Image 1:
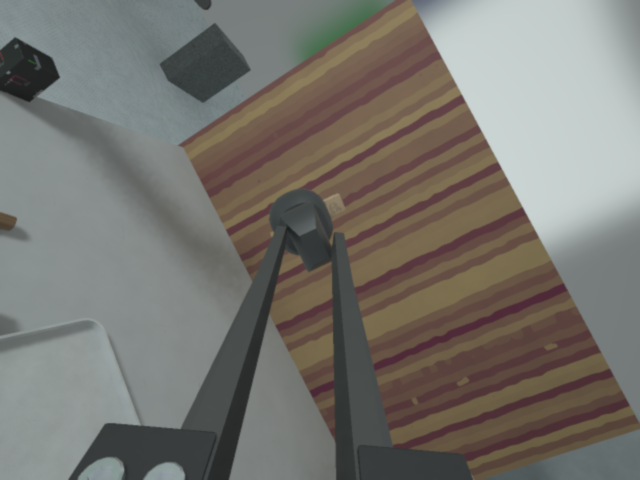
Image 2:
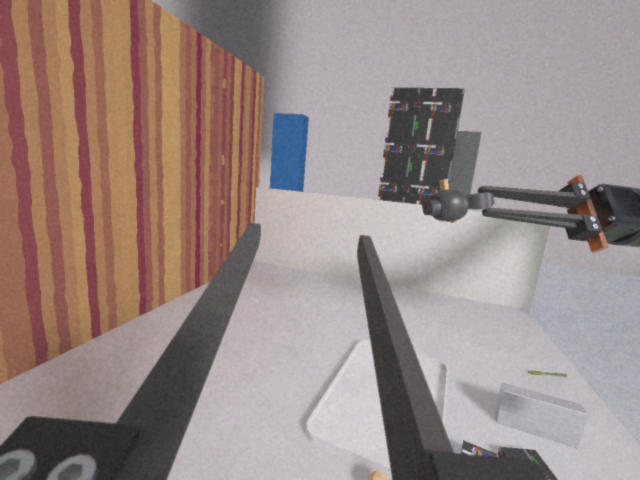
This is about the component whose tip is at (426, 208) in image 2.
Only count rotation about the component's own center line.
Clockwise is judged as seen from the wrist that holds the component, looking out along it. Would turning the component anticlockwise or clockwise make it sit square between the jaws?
clockwise
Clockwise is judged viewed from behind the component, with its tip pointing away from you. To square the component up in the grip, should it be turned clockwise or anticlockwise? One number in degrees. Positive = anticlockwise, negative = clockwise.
-30
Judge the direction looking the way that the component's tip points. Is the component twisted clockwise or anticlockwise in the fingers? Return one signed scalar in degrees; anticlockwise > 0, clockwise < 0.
30
